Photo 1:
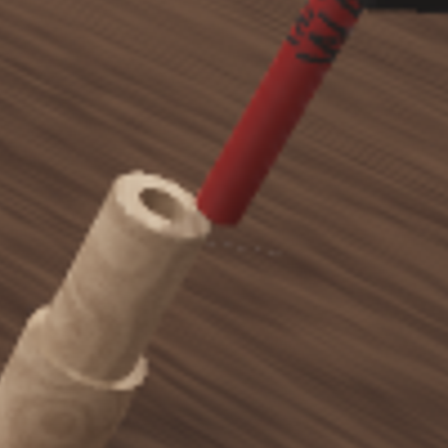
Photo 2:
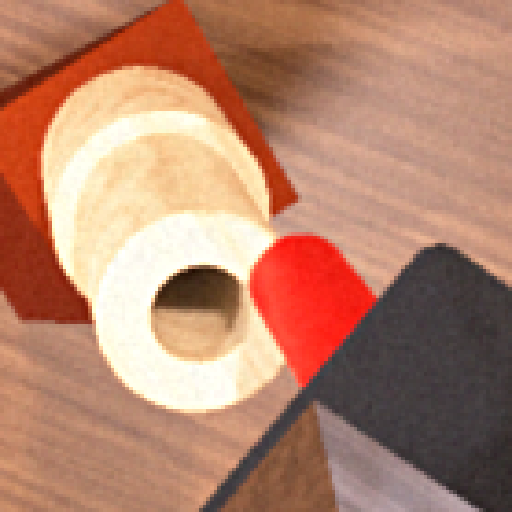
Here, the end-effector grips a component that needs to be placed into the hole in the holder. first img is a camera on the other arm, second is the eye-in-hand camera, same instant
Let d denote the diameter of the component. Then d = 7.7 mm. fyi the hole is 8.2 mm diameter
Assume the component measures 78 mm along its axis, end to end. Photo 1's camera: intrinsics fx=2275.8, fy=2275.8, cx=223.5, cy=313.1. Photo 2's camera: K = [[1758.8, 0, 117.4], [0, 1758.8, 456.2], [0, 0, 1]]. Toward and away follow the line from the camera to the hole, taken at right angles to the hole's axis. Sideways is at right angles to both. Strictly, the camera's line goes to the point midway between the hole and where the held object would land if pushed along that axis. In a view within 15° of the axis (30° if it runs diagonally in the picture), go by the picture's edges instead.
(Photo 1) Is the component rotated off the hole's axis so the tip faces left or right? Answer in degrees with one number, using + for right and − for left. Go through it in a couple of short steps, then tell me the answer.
Tip at [215, 213]
30 mm back along its center line: [306, 56]
If it were straight, that would be at [302, 54]
The difference has a component of 4.1 px right
At about 6.79 px/mm, that's 4.1 / 6.79 = 0.6 mm
Its rear end leans asin(0.6 / 30) = 1° that way, so its tip points left
Answer: -1
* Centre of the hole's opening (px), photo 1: [163, 204]
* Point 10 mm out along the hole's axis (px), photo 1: [191, 153]
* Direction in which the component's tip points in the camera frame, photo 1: [-0.45, 0.75, 0.50]
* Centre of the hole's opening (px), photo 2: [201, 314]
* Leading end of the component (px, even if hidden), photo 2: [297, 280]
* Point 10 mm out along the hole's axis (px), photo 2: [218, 356]
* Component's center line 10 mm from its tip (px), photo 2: [325, 320]
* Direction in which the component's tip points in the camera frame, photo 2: [-0.10, -0.38, 0.92]
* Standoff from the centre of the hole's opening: 2.1 mm
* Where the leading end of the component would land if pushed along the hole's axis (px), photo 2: [292, 272]
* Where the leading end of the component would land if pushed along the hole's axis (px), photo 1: [209, 223]
